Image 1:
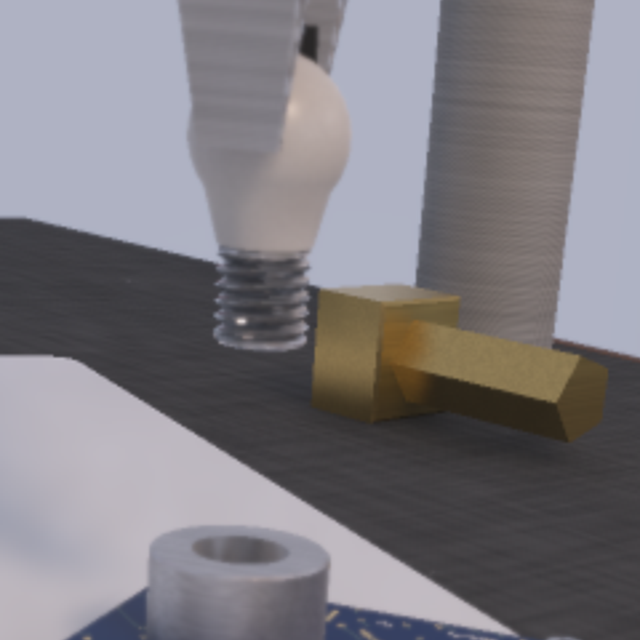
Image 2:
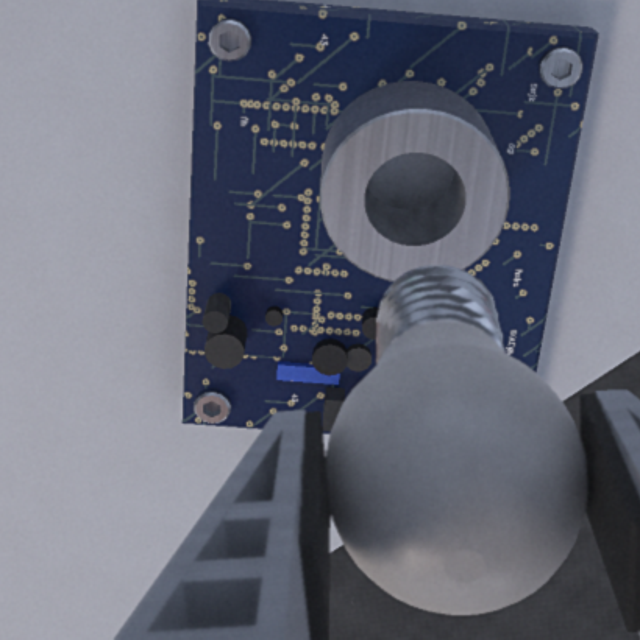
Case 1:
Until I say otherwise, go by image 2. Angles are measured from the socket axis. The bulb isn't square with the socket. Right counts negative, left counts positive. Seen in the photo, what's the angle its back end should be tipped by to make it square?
-2°
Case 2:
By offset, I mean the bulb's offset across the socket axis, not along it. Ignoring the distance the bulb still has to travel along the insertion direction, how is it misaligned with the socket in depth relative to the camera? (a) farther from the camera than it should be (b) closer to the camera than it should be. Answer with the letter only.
a
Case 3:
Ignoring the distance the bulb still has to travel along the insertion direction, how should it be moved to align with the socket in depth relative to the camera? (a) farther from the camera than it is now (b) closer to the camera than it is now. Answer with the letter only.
b
